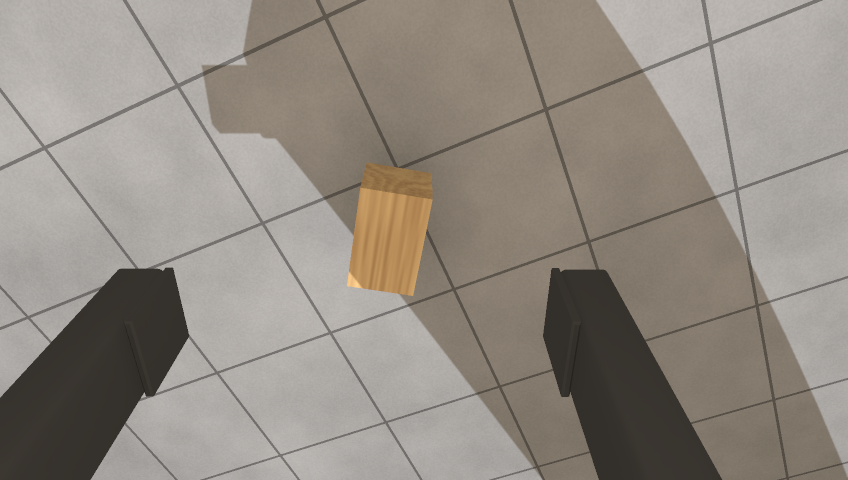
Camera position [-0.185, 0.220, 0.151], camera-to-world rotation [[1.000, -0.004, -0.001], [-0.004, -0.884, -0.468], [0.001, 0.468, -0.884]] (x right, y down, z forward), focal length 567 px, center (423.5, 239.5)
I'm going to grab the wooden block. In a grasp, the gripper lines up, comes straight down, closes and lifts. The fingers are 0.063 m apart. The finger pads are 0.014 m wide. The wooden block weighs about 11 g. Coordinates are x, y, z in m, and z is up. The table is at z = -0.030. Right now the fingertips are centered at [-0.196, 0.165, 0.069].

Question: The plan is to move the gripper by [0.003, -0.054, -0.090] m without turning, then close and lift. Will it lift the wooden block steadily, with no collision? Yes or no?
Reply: No

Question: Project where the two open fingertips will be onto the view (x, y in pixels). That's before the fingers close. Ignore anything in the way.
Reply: [315, 285] and [492, 286]
